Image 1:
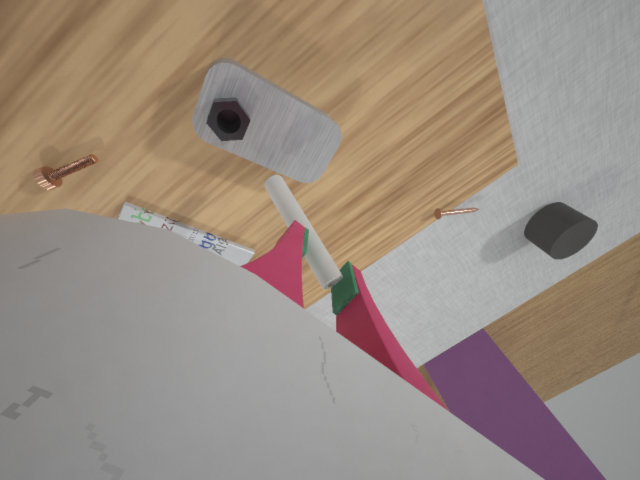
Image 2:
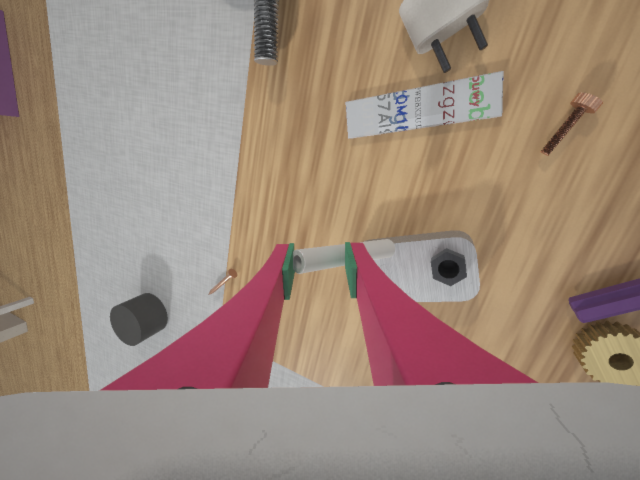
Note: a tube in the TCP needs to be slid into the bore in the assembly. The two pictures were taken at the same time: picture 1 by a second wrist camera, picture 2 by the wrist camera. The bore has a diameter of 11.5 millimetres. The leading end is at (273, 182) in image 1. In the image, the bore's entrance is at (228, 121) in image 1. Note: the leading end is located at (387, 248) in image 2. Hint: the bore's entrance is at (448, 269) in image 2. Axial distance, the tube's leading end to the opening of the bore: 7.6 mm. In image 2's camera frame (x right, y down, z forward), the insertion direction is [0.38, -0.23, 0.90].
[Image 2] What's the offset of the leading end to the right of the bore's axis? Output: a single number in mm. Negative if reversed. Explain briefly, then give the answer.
Leading end at (387, 248), bore at (448, 269)
Gap along the axis ≈ 7.6 mm
Pushed straight in, it lands at (389, 245)
Its miss has a component of 63.3 px to the left
Scale that way ≈ 1.77 px/mm
Offset = 63.3 / 1.77 = 35.8 mm
Final answer: -35.8
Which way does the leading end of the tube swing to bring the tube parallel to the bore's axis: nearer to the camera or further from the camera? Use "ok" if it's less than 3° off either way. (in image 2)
ok
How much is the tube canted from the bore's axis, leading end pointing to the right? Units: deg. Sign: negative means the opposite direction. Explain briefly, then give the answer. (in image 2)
Leading end at (387, 248)
50 mm back along its center line: (323, 257)
If it were straight, that would be at (367, 277)
The difference has a component of 50.0 px to the left
At about 2.14 px/mm, that's 50.0 / 2.14 = 23.4 mm
Its rear end leans asin(23.4 / 50) = 28° that way, so its leading end points to the right
Final answer: 28
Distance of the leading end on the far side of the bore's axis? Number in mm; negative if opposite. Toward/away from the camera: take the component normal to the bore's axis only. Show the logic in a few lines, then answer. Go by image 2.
Image 2: leading end at (387, 248), bore at (448, 269)
Image 1: leading end at (273, 182), bore at (228, 121)
Let g be the gap along the axis, d the offset away from image 2's camera, and s the offset to the right in image 2
s ≈ -35.7 mm
In image 2 it looks -12.0 mm out along the axis: 0.32 g + 0.9 d + 0.28 s = -12.0
In image 1 it looks 28.6 mm out along the axis: 0.26 g - 0.72 d - 0.65 s = 28.6
Solving: g = 7.3 mm, d = -4.8 mm
Final answer: -4.8
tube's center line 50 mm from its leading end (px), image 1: (317, 255)
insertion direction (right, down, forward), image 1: [-0.24, -0.59, 0.77]
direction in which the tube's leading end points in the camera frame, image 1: [-0.48, -0.78, 0.40]
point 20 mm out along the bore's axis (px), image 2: (448, 281)
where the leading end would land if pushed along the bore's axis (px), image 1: (271, 176)
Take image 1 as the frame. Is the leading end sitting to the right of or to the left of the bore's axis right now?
right
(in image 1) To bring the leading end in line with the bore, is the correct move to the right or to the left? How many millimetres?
left, 17.2 mm
